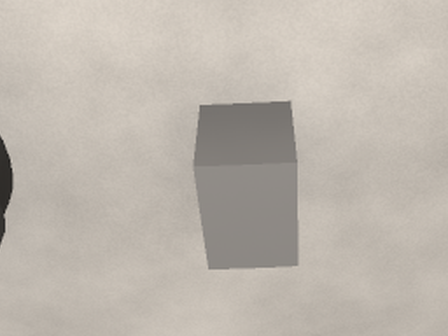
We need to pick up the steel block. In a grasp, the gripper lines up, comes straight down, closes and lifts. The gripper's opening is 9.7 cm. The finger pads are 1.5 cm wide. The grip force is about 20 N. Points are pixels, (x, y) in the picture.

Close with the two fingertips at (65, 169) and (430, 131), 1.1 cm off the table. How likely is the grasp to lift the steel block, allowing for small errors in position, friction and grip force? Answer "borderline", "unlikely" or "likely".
likely
